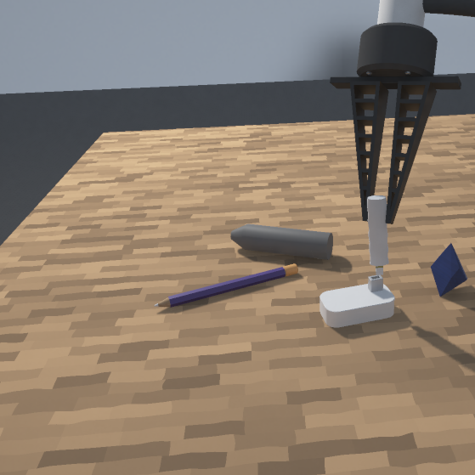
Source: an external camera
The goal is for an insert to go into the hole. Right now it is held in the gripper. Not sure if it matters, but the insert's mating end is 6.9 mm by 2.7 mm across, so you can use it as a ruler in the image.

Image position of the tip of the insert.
(379, 274)
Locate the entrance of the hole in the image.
(375, 277)
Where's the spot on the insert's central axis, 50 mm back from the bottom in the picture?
(377, 225)
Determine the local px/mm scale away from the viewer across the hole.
0.6
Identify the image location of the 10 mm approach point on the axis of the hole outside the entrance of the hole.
(376, 268)
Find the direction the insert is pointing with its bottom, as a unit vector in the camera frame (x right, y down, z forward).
[0.09, 0.91, 0.40]
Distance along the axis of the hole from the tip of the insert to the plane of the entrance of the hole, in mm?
4.7 mm
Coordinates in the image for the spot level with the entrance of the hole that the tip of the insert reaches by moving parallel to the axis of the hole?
(379, 278)
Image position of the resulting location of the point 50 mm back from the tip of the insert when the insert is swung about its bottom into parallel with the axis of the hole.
(381, 225)
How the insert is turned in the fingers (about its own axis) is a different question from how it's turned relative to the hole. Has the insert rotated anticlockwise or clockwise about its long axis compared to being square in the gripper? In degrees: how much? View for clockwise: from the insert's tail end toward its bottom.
Hard to tell from this view: somewhere between 33° clockwise and 28° anticlockwise. I'd look again from closer, or from another side.
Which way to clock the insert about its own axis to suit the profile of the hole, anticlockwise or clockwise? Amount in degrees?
Can't tell exactly from this view: somewhere between 6° anticlockwise and 66° anticlockwise. I'd look again from closer, or from another side.
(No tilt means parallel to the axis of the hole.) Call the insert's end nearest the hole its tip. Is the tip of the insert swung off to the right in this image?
Yes.
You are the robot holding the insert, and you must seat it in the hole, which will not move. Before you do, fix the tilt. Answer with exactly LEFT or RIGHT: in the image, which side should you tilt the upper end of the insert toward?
RIGHT
